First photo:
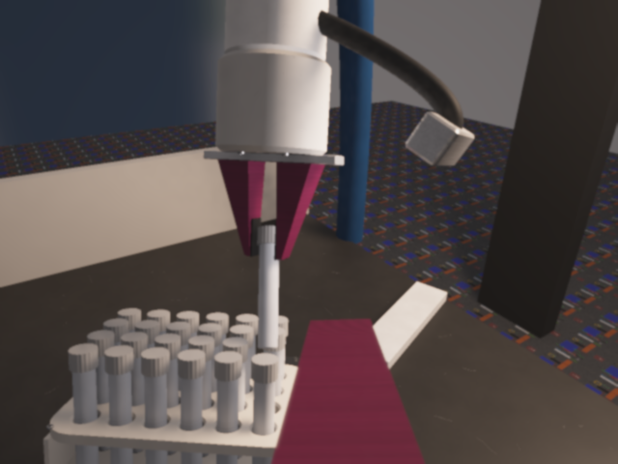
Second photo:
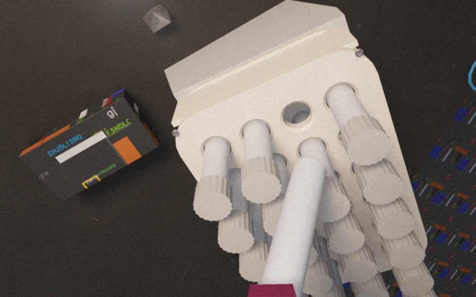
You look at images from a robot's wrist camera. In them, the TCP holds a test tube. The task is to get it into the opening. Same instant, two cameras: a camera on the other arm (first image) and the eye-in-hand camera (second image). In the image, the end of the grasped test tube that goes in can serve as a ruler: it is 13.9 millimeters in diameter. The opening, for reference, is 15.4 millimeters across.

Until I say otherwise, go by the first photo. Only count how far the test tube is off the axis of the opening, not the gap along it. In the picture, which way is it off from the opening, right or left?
left

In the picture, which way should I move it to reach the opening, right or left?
right

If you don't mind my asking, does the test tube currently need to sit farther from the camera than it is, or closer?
closer

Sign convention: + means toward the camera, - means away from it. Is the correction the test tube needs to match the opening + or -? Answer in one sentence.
The correction is +.

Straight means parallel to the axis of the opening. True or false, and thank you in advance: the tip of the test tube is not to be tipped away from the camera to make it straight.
False
